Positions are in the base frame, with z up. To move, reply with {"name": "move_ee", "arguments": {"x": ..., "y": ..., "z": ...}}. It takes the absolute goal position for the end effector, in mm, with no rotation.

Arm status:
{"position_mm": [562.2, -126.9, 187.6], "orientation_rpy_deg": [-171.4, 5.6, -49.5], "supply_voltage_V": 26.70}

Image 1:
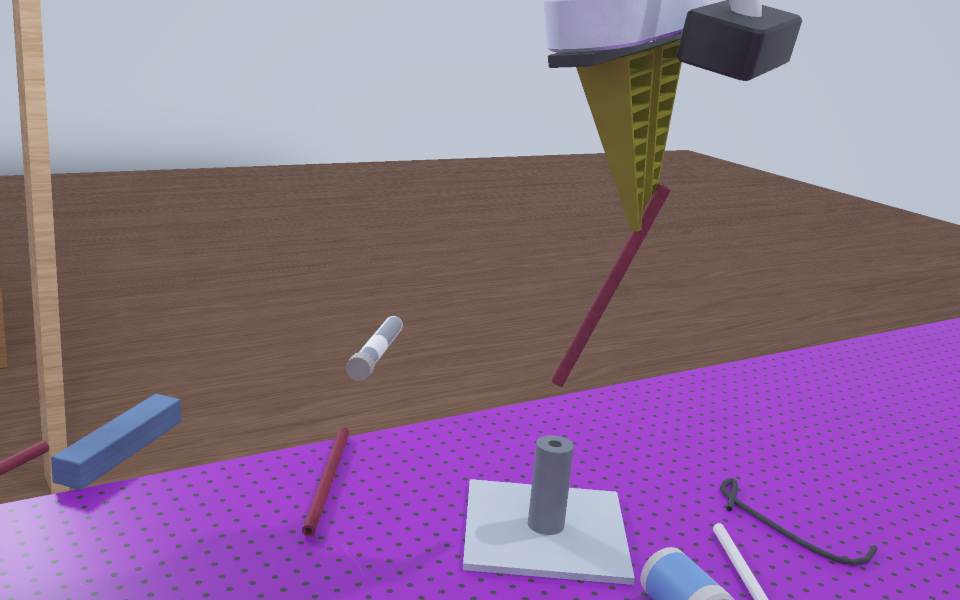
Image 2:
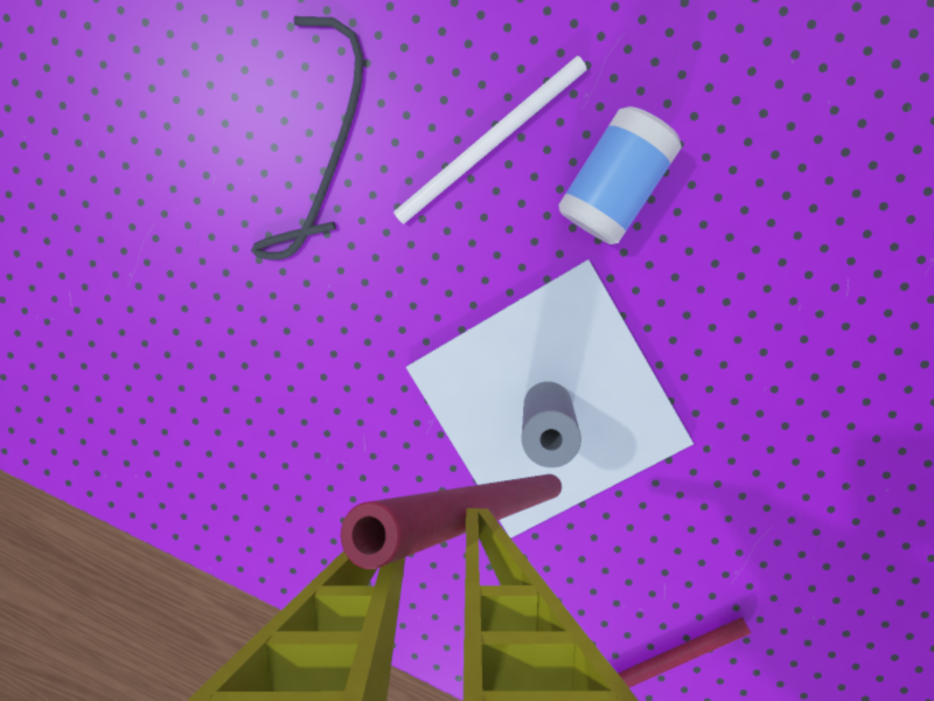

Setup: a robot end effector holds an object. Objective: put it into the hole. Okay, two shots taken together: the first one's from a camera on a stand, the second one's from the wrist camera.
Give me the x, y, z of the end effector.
[562.2, -126.9, 187.6]
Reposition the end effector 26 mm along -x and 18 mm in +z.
{"name": "move_ee", "arguments": {"x": 536.2, "y": -126.9, "z": 205.6}}
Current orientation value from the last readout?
[-171.4, 5.6, -49.5]
